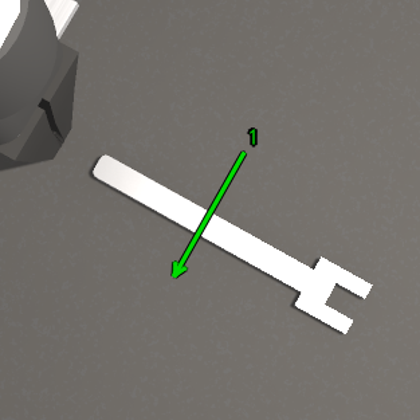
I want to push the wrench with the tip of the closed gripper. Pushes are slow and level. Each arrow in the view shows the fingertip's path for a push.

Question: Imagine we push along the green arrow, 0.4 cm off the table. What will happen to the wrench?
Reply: It slides, and turns counterclockwise by about 35° (seen from above).
